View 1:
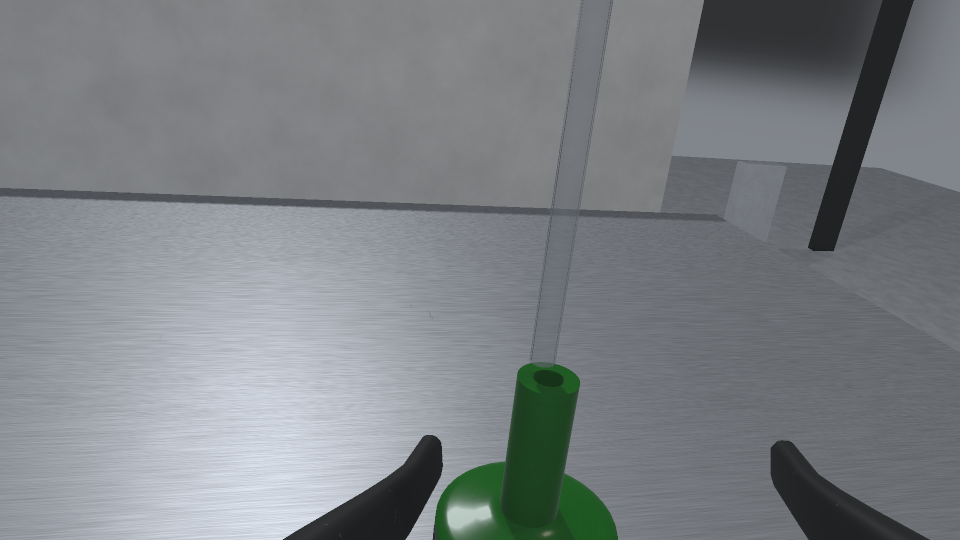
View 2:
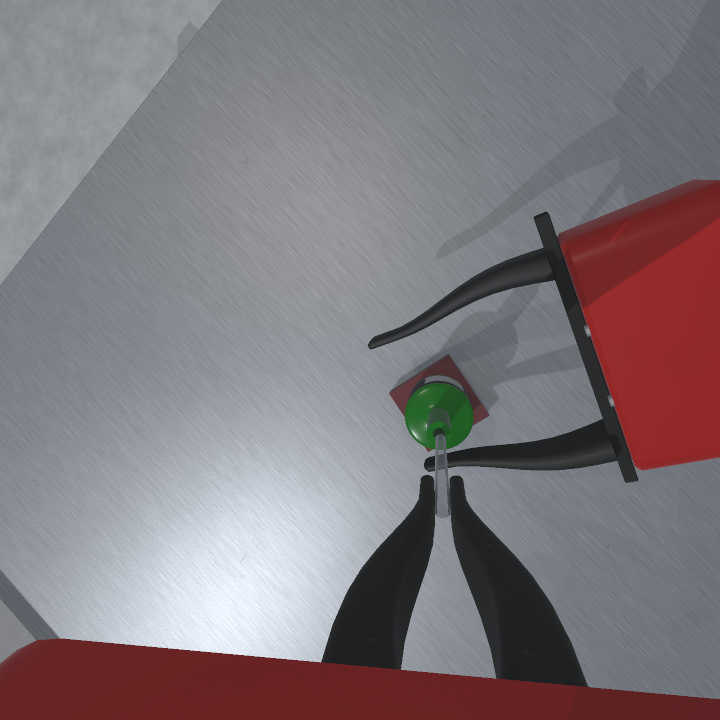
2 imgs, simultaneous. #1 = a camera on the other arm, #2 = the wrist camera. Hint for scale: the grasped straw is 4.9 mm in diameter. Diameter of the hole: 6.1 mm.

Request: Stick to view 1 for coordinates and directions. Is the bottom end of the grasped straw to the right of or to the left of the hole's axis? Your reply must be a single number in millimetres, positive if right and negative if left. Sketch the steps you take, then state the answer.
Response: Leading end at (542, 360), hole at (548, 378)
Gap along the axis ≈ 3.5 mm
Pushed straight in, it lands at (540, 376)
Its miss has a component of 8.7 px left
Scale that way ≈ 5.27 px/mm
Offset = 8.7 / 5.27 = 1.7 mm
=> -1.7
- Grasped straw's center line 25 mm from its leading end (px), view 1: (561, 236)
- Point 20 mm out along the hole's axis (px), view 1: (563, 281)
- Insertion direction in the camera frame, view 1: [-0.10, 0.93, 0.37]
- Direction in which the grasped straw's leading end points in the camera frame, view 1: [-0.10, 0.93, 0.37]
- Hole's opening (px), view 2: (439, 434)
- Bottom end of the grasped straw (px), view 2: (440, 439)
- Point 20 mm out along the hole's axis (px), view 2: (439, 446)
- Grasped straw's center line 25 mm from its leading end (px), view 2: (441, 456)
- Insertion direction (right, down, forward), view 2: [0.17, -0.11, 0.98]
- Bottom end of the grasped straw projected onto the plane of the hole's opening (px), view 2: (440, 437)

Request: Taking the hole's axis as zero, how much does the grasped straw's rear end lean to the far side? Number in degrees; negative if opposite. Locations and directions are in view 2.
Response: 0
